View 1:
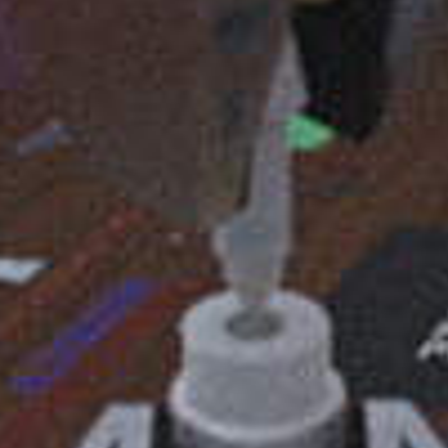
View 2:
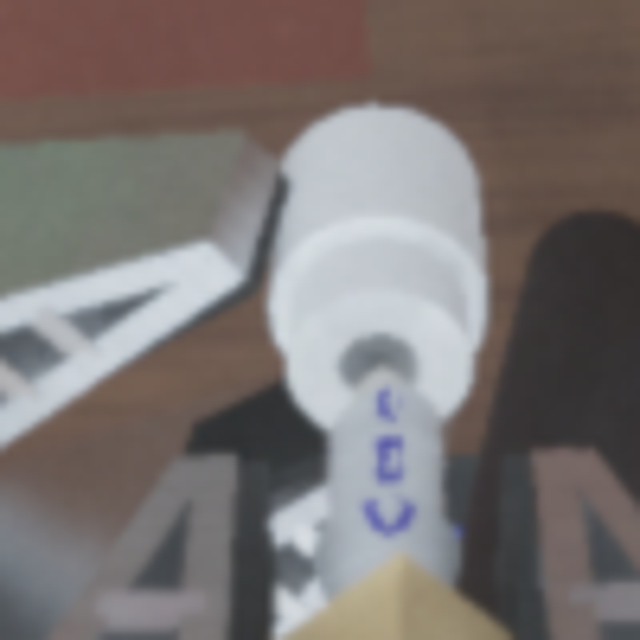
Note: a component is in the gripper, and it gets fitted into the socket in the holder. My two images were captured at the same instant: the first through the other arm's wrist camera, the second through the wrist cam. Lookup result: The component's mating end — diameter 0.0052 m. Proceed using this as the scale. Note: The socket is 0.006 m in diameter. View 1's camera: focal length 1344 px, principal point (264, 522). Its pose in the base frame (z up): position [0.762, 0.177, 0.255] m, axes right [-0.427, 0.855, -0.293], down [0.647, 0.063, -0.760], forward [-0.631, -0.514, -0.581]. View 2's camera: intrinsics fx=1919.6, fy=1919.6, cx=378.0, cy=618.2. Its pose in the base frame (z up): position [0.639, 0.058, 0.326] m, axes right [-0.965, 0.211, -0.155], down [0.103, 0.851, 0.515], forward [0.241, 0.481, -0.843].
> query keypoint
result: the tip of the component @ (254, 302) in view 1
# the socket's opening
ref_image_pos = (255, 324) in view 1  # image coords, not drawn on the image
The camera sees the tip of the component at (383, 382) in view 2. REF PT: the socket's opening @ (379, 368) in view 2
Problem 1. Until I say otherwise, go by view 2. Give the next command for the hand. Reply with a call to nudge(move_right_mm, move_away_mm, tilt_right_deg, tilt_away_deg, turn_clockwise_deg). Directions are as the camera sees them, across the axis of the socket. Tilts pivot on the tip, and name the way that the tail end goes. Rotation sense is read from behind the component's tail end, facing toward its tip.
nudge(-0.2, 0.2, 0, 0, 0)
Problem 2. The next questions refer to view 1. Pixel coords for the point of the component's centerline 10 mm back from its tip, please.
(251, 201)
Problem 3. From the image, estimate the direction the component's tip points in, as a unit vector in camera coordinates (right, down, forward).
[0.03, 0.79, 0.61]
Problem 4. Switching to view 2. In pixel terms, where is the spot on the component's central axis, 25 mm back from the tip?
(388, 618)
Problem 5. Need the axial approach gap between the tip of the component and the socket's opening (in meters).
0.002 m
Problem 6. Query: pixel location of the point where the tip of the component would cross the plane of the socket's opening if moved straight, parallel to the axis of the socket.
(382, 365)
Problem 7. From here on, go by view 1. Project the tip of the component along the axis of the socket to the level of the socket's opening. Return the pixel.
(255, 322)
